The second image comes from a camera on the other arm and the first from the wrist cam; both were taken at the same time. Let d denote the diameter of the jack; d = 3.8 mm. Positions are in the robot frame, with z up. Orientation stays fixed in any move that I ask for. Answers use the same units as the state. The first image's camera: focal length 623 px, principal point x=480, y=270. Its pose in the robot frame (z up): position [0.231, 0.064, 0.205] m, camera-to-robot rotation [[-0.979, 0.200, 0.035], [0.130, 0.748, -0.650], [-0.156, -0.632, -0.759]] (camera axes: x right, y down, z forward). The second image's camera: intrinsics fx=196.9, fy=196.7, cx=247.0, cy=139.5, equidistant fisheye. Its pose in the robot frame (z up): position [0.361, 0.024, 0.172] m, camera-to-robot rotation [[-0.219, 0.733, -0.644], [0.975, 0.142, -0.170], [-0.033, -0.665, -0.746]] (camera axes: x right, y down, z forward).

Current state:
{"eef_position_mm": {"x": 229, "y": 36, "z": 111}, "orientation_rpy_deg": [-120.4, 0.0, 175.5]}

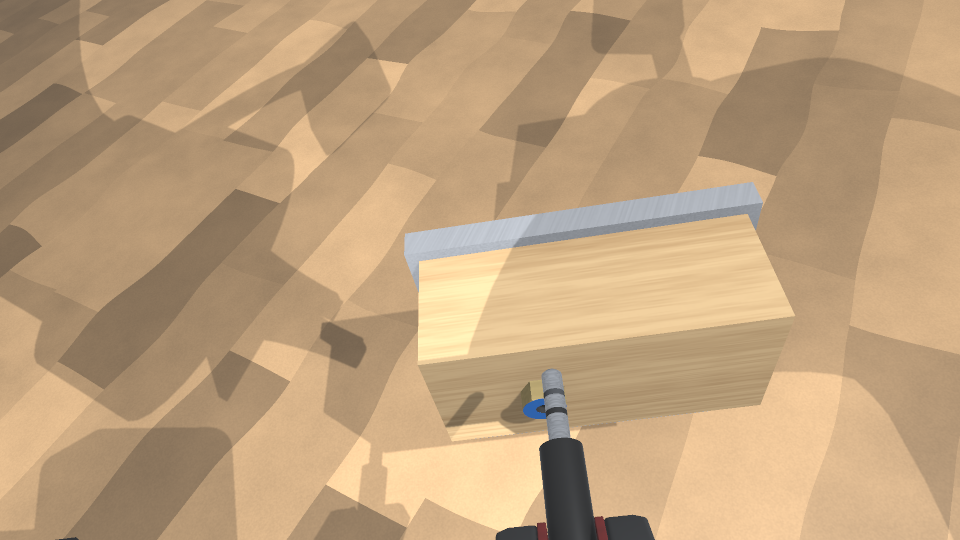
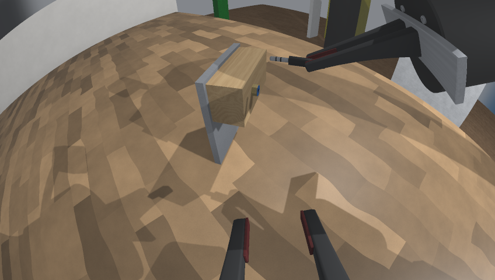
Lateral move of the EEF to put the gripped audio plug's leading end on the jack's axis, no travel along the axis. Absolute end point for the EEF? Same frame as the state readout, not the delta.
{"x": 231, "y": 36, "z": 82}
